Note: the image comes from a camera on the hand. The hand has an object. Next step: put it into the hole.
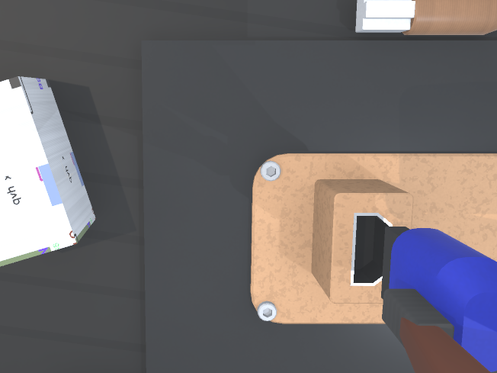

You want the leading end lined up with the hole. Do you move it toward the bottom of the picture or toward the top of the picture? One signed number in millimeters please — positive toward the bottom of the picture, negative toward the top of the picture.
0.0
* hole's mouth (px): (371, 249)
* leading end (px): (399, 262)
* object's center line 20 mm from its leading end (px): (439, 294)
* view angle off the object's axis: 32 degrees
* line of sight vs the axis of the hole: 29 degrees
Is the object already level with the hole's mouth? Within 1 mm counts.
no
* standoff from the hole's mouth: 9.7 mm
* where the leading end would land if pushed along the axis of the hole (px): (384, 249)
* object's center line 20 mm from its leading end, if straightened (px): (439, 294)
